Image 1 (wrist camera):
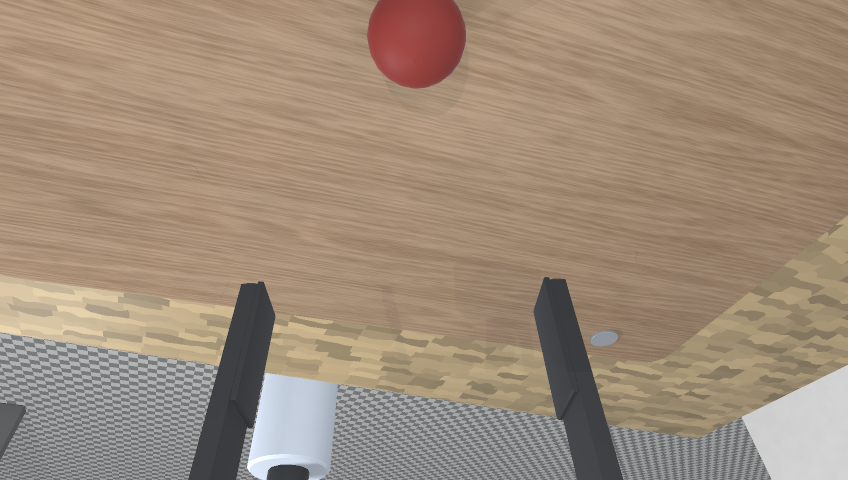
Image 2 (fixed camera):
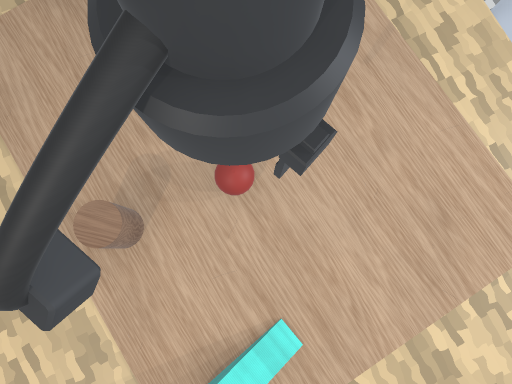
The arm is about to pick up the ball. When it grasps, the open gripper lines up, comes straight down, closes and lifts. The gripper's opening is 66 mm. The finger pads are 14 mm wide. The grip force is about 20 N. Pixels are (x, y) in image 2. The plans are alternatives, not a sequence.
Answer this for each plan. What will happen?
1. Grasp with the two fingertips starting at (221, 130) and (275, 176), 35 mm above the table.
The fingers miss it, and close on air.
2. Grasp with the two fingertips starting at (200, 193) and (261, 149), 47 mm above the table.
The fingers miss it, and close on air.
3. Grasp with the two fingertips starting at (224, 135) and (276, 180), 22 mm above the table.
A finger catches its edge, and pushes it aside.
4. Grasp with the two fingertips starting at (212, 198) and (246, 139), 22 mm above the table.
It's held firmly, and lifts cleanly.
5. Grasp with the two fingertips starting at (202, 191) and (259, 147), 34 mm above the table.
It slips out of the fingers as they lift.
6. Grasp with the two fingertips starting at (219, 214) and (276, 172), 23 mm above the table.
It slips out as the fingers close.
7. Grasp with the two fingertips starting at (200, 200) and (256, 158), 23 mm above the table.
It's held firmly, and lifts cleanly.
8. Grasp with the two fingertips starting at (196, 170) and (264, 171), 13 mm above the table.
It's held firmly, and lifts cleanly.
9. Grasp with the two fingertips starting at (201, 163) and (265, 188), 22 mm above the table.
It's held firmly, and lifts cleanly.
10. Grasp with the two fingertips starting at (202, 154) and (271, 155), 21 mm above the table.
It slips out as the fingers close.
